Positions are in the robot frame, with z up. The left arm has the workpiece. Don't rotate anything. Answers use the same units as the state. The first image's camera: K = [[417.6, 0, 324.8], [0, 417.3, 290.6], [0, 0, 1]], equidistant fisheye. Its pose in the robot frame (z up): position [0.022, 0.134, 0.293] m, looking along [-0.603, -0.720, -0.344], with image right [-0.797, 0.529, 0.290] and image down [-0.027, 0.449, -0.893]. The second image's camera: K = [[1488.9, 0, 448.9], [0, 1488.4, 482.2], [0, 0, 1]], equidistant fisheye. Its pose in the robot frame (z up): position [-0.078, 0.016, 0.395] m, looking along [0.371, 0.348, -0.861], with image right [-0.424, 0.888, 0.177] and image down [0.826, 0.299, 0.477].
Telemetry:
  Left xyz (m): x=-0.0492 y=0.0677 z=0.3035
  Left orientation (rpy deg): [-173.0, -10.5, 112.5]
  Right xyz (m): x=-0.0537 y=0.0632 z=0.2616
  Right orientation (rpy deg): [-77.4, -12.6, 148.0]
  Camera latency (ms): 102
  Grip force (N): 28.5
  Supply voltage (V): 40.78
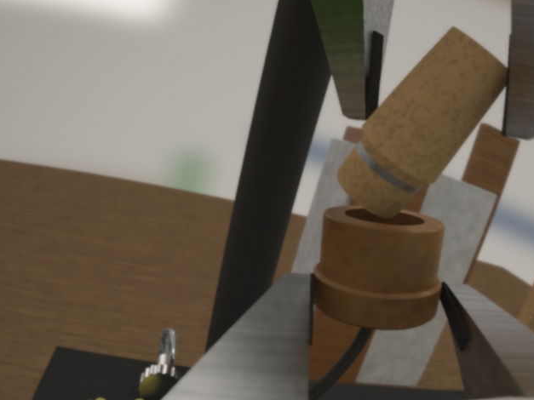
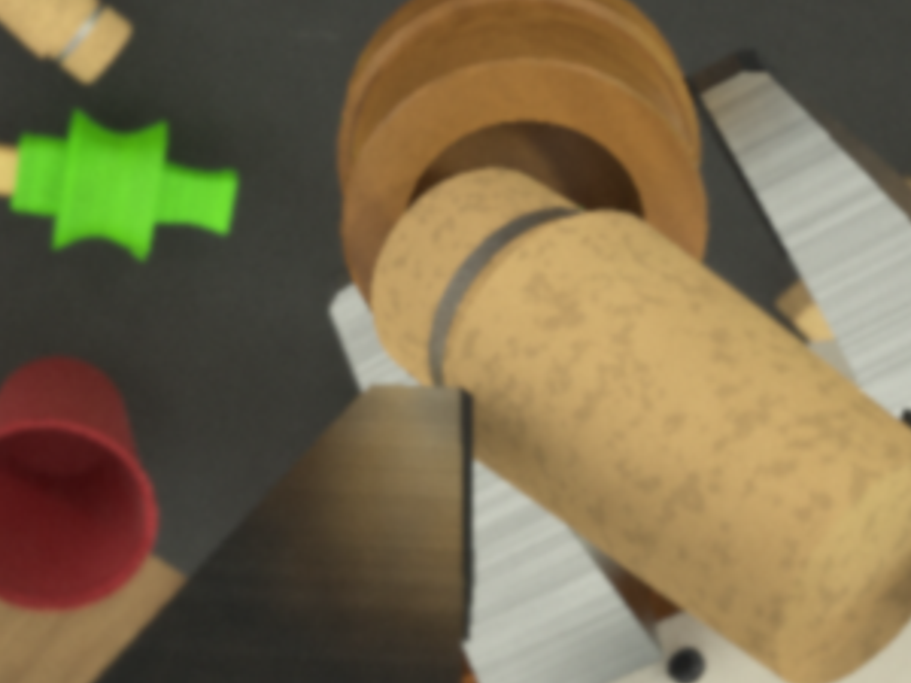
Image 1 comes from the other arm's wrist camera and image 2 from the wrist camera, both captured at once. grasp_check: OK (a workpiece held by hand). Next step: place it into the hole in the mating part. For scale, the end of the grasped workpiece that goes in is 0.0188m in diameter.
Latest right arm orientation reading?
[-77.4, -12.6, 148.0]
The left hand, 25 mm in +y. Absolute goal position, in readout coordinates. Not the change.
x=-0.0492 y=0.0927 z=0.3035
